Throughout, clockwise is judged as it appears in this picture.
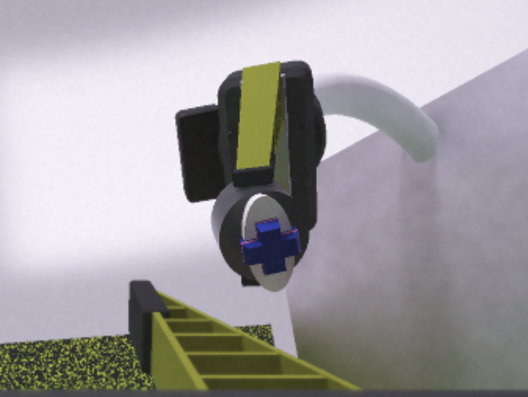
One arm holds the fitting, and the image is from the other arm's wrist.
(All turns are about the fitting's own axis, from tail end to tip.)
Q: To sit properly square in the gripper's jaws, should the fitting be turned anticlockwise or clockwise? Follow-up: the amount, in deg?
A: clockwise, 5°
